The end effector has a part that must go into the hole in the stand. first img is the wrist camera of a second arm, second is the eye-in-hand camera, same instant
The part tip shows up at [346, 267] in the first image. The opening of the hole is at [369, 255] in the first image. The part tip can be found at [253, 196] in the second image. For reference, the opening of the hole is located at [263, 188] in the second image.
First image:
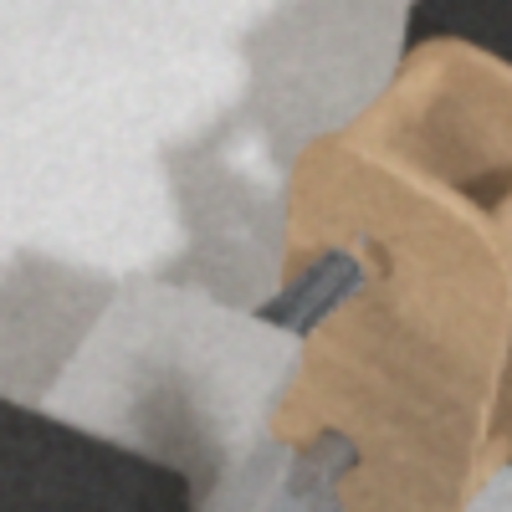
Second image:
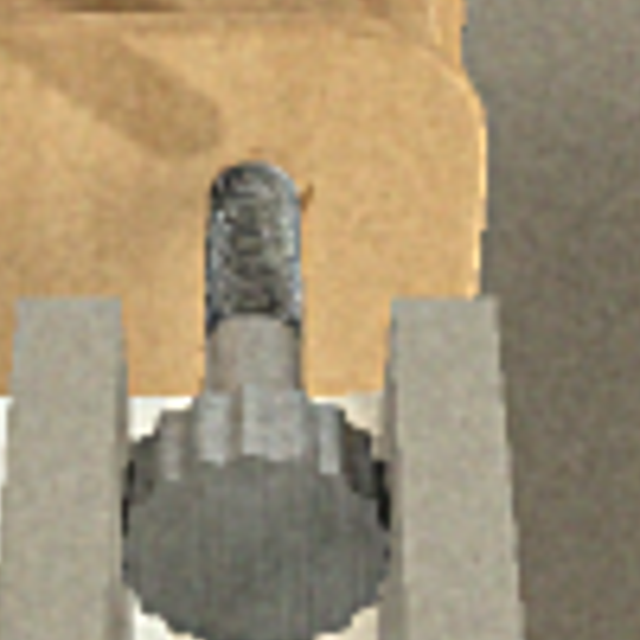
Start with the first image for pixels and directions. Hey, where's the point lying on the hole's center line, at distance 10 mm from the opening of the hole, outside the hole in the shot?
[316, 306]
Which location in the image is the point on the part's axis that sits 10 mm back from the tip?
[290, 316]
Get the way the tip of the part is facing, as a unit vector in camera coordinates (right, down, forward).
[0.66, -0.63, 0.41]
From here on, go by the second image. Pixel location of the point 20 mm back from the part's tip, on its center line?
[254, 393]
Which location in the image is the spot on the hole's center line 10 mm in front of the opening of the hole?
[263, 283]
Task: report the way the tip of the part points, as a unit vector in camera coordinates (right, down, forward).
[0.00, -0.63, 0.78]
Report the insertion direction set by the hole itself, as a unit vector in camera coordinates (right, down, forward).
[0.00, -0.66, 0.75]
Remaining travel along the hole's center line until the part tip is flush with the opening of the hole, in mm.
2.6 mm
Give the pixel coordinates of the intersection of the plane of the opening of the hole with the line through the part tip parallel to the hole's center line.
[253, 172]
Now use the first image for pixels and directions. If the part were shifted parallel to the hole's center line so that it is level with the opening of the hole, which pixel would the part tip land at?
[360, 254]
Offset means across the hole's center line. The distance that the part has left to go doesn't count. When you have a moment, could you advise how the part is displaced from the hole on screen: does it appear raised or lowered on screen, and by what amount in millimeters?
Raised, 0.9 mm
